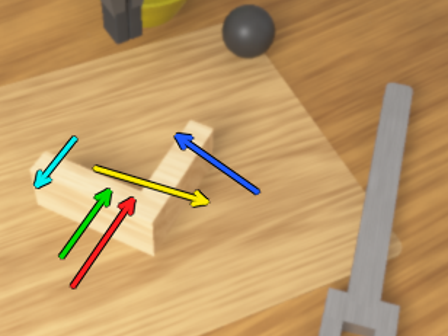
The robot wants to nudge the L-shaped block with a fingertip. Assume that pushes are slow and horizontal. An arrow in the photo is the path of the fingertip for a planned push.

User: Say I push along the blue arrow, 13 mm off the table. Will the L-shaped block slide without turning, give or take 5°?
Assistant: No
